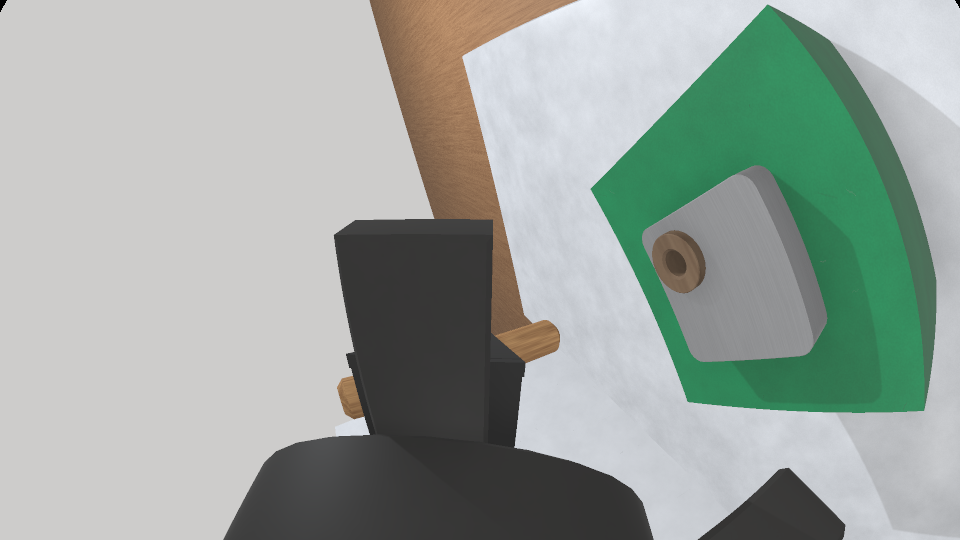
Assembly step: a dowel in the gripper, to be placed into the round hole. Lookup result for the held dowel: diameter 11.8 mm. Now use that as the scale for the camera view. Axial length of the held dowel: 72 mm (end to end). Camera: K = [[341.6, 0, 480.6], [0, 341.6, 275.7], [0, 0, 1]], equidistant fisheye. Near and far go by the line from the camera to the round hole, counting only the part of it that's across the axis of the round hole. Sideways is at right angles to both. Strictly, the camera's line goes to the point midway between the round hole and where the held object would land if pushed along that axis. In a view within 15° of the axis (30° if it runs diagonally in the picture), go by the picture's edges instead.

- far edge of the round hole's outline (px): (666, 269)

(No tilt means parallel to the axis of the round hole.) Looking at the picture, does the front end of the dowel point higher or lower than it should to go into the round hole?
lower

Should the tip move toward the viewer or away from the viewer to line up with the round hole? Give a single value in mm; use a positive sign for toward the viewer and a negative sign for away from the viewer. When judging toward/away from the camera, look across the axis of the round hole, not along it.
-0.1
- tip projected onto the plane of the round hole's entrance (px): (674, 264)
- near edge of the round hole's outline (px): (682, 259)

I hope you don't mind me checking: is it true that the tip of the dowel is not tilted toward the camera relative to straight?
Yes

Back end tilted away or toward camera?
toward
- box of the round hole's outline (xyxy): [664, 251, 684, 277]
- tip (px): (552, 334)
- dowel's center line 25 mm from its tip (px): (490, 356)
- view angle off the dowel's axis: 54°
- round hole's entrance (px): (674, 264)
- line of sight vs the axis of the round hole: 46°
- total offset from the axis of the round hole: 0.1 mm
